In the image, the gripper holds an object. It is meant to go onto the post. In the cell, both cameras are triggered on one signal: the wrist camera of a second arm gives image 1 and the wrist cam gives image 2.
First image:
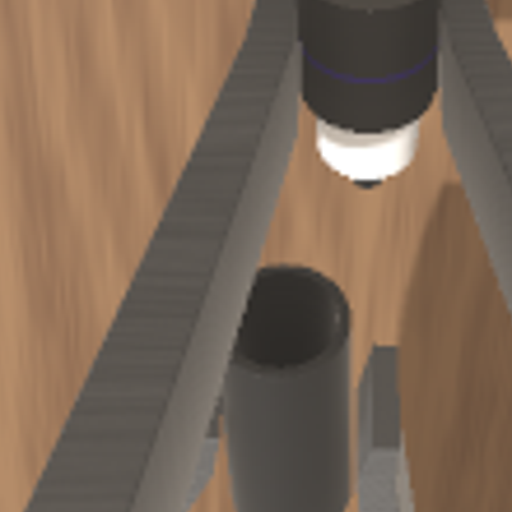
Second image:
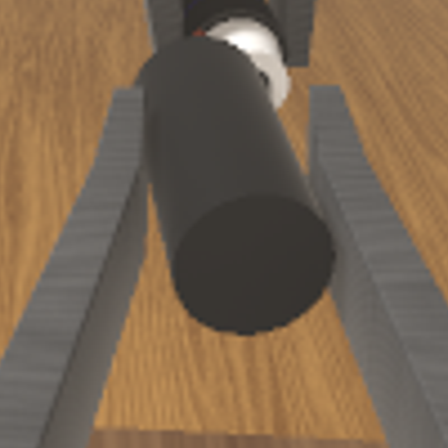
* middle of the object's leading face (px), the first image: [282, 318]
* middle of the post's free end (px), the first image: [367, 176]
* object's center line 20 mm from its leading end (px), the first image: [286, 396]
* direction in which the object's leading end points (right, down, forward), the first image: [0.00, -0.78, -0.62]
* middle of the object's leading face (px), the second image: [197, 96]
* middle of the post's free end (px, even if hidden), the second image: [257, 107]
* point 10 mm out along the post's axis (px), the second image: [268, 135]
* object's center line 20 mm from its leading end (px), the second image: [218, 161]
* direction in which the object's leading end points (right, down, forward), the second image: [-0.17, -0.41, 0.90]
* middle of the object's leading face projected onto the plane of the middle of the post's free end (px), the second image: [181, 47]
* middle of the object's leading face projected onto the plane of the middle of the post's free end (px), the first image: [278, 243]
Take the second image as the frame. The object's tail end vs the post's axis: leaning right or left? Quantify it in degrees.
0°
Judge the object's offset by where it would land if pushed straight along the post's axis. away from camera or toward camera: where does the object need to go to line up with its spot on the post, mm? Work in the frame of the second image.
away from camera, 15 mm
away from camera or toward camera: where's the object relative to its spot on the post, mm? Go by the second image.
toward camera, 15 mm
